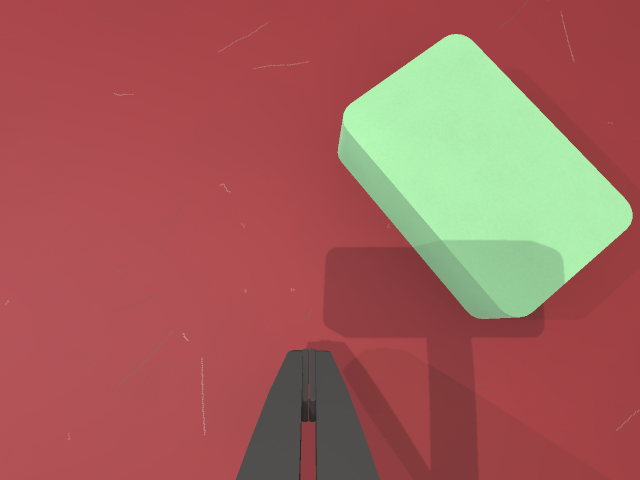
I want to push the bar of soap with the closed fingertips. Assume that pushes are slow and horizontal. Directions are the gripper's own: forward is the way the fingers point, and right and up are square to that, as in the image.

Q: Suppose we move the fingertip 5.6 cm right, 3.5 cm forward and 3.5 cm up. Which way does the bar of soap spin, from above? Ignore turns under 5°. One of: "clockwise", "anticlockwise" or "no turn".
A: anticlockwise

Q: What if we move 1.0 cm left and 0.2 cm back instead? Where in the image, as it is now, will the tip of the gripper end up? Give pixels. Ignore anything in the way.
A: [278, 366]

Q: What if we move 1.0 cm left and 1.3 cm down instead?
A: [278, 384]

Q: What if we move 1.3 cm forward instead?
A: [309, 329]

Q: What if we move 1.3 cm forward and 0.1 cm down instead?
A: [309, 331]

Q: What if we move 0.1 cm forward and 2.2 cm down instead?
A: [308, 398]
